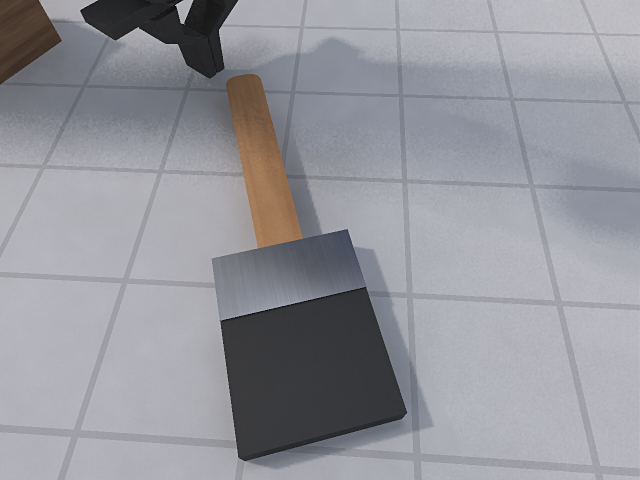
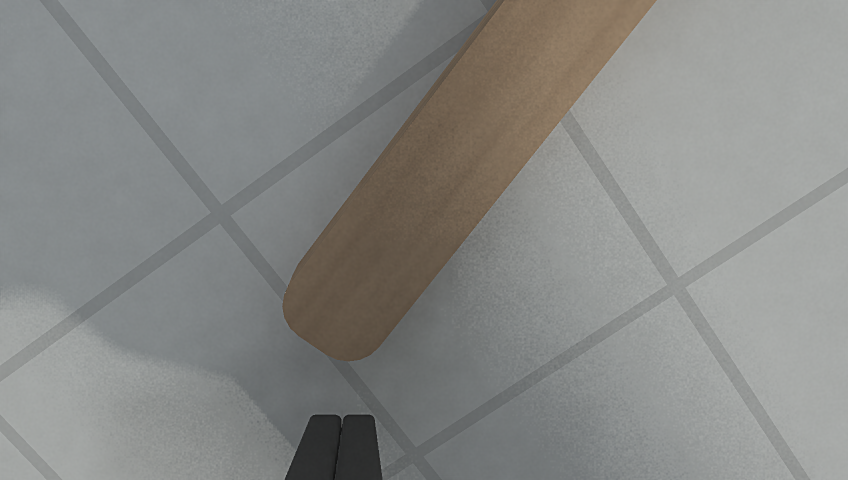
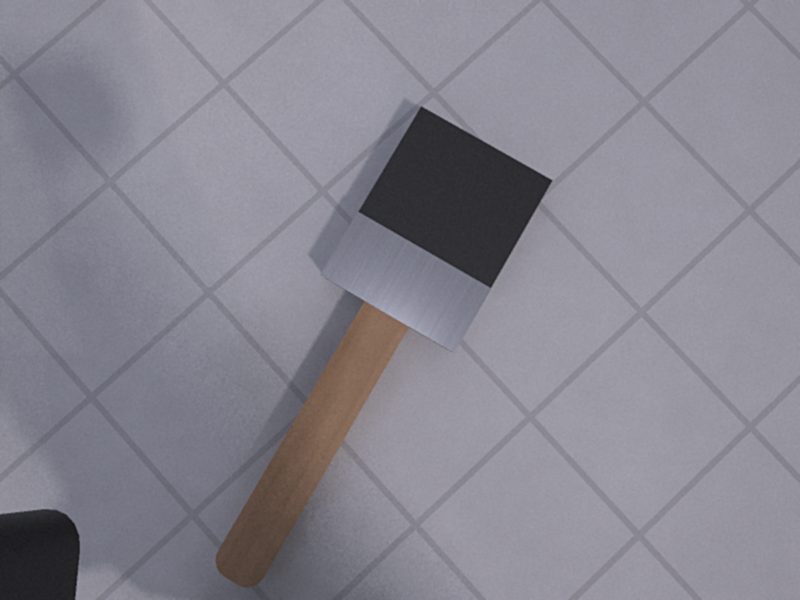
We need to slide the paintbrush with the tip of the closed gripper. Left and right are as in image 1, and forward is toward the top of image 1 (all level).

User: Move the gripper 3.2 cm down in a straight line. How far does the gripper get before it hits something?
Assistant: About 0.9 cm
